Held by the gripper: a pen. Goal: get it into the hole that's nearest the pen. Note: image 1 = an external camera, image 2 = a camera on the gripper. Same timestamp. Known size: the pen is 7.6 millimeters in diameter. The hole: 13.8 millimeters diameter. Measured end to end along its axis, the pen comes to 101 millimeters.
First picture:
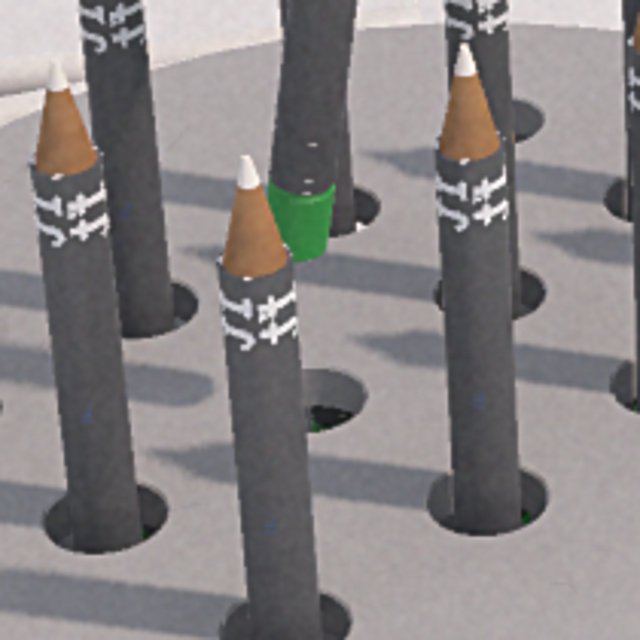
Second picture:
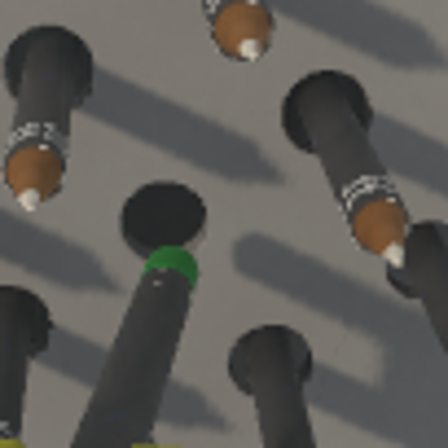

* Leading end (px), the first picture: x=293, y=248
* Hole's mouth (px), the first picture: x=307, y=398
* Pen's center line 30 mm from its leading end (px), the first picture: x=319, y=28
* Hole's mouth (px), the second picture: x=164, y=223
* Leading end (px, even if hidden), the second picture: x=172, y=269
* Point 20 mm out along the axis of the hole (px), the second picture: x=169, y=273
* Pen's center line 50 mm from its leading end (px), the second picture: x=120, y=416
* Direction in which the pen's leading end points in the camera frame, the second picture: [0.18, -0.20, 0.96]
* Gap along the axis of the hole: 22 mm
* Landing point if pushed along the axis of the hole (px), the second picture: x=167, y=214
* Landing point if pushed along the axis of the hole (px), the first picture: x=306, y=406
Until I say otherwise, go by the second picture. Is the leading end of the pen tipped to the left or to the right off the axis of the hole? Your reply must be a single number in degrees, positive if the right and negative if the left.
8
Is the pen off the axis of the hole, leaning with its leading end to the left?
No
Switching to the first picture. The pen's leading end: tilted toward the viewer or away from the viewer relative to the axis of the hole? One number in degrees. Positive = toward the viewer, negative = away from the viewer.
-3
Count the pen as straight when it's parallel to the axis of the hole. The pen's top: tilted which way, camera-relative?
Toward the camera.
